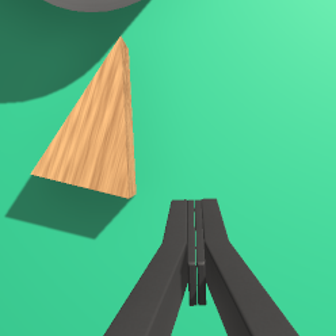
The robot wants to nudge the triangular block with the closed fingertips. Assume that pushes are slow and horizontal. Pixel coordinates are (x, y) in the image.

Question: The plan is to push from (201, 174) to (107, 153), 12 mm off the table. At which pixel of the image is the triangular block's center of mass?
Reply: (99, 135)

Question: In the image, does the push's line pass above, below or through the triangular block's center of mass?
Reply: Below it

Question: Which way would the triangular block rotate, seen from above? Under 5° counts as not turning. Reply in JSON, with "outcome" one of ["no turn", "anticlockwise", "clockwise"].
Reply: {"outcome": "clockwise"}
